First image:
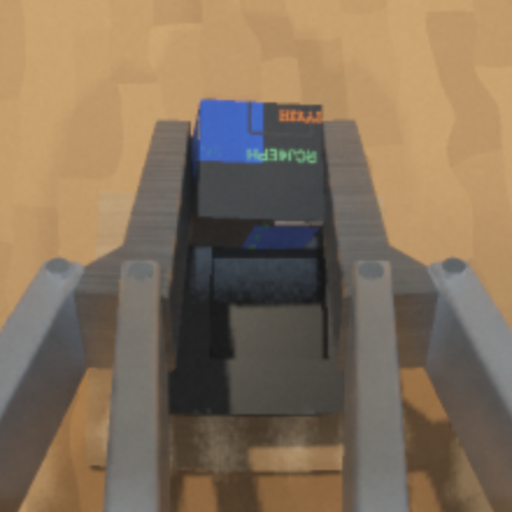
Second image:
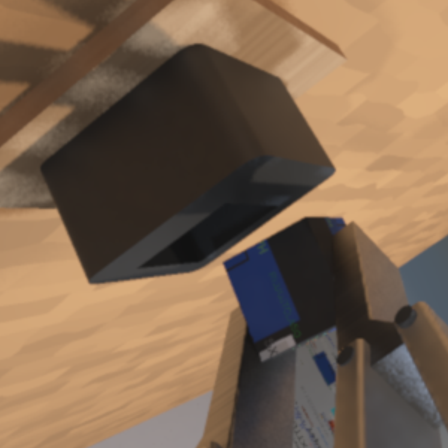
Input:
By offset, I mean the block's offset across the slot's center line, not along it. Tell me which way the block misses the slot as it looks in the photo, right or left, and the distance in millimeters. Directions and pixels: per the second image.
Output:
Right, 17.2 millimeters
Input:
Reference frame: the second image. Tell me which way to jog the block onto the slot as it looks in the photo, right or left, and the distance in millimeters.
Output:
Left, 17.2 millimeters
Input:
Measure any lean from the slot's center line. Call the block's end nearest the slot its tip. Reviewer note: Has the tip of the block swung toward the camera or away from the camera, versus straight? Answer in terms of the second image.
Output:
The tip has swung 2° toward the camera.
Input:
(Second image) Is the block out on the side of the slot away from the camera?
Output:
Yes
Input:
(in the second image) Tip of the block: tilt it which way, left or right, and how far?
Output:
6° to the left
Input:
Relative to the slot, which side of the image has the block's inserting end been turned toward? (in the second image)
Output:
Right
